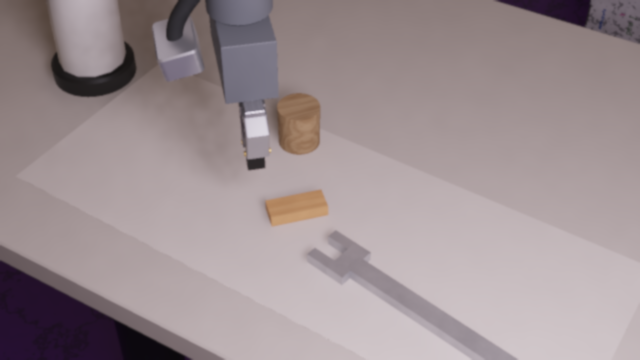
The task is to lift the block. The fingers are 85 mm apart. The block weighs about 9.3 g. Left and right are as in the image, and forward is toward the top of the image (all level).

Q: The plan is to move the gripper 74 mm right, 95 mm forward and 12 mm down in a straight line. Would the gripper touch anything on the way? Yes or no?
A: No
